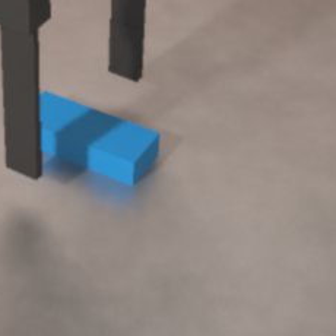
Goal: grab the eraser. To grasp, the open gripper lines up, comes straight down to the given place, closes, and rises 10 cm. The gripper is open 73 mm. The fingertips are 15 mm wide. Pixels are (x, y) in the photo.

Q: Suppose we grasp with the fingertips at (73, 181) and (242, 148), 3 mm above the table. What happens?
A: A finger catches its edge, and pushes it aside.
